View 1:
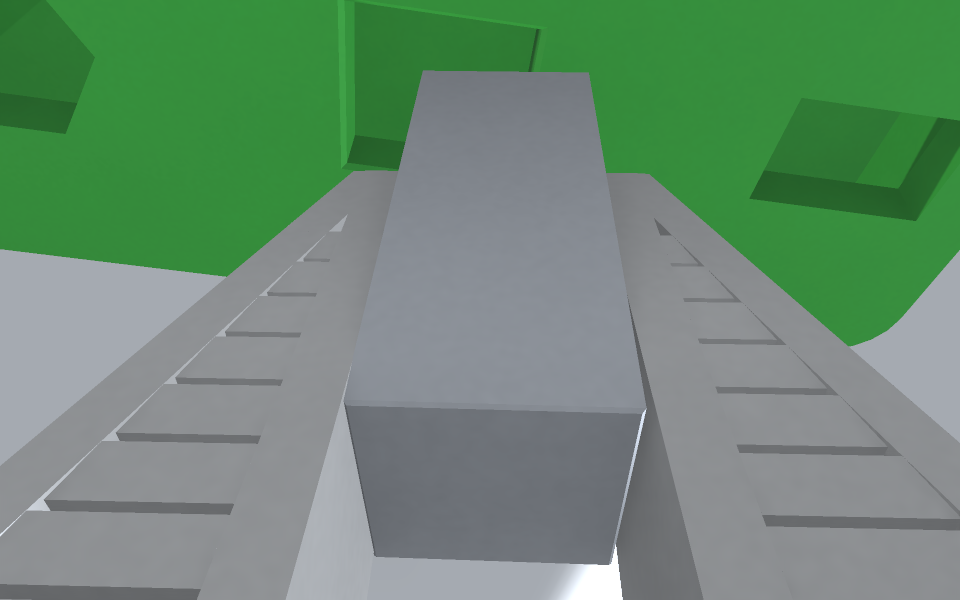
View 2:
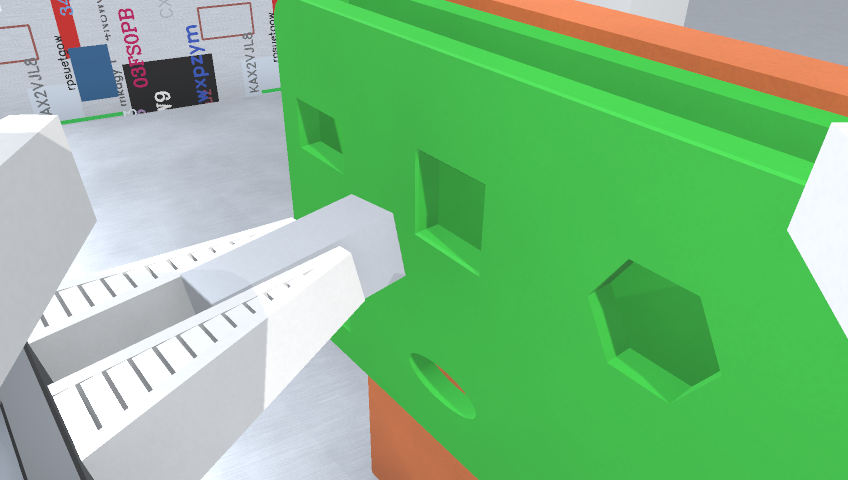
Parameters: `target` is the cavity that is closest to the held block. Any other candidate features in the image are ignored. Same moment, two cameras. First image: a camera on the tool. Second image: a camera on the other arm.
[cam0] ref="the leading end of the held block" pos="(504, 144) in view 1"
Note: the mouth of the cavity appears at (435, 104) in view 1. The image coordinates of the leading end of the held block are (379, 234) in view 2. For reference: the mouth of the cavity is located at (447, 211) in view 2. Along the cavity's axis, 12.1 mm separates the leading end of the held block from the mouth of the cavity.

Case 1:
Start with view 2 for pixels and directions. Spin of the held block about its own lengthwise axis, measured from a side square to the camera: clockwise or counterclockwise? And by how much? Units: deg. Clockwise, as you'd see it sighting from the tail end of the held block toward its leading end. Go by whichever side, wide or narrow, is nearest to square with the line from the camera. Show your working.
Across its leading end, its midline runs from (372, 202) to (385, 263)
Square to the camera, that would run from (362, 202) to (395, 265)
So it's rolled about 32° clockwise
Final answer: clockwise, 32°
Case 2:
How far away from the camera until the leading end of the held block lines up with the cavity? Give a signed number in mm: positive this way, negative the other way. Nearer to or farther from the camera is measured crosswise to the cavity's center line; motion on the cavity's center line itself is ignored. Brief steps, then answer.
View 2: leading end at (379, 234), cavity at (447, 211)
View 1: leading end at (504, 144), cavity at (435, 104)
Let g be the gap along the axis, d the offset away from view 2's camera, and s the offset downward in view 2
s ≈ -0.9 mm
In view 2 it looks 14.8 mm out along the axis: 0.81 g + 0.58 d = 14.8
In view 1 it looks 2.4 mm out along the axis: 0.54 g - 0.55 d - 0.64 s = 2.4
Solving: g = 12.1 mm, d = 8.6 mm
Final answer: -8.6
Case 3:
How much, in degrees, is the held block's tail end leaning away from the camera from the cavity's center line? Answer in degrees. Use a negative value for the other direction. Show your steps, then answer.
Leading end at (379, 234)
10 mm back along its center line: (338, 254)
If it were straight, that would be at (338, 250)
The difference has a component of 1.3 px farther from the camera
At about 2.2 px/mm, that's 1.3 / 2.2 = 0.6 mm
Its tail end leans asin(0.6 / 10) = 3° that way, so its leading end points closer to the camera
Final answer: 3
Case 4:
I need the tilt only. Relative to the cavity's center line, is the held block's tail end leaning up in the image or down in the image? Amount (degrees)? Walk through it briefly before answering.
Leading end at (379, 234)
10 mm back along its center line: (338, 254)
If it were straight, that would be at (338, 250)
The difference has a component of 4.4 px down in the image
At about 5.02 px/mm, that's 4.4 / 5.02 = 0.9 mm
Its tail end leans asin(0.9 / 10) = 5° that way, so its leading end points up in the image
Final answer: down, 5°
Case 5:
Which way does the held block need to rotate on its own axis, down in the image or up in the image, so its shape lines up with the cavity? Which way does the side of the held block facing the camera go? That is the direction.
down
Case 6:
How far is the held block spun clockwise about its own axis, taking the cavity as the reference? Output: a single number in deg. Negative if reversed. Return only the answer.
-8
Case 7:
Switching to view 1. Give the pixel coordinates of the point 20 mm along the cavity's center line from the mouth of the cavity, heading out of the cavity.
(415, 224)
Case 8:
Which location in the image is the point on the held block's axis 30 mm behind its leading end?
(496, 379)
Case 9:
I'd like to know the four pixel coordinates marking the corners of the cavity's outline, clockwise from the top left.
(343, 3), (541, 32), (510, 187), (346, 165)
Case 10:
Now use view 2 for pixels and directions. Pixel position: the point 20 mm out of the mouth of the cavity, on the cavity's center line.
(367, 243)
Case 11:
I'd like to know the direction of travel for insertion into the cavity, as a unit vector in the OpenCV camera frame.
[0.78, -0.33, 0.54]
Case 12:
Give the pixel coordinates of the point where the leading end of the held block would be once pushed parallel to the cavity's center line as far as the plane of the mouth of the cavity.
(424, 216)
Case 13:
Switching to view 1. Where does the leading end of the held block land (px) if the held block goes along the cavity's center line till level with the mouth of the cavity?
(507, 78)
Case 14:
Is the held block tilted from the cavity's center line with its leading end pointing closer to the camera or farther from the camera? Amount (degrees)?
farther, 6°
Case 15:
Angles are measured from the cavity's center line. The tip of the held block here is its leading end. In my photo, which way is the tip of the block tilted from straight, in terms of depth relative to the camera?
Away from the camera
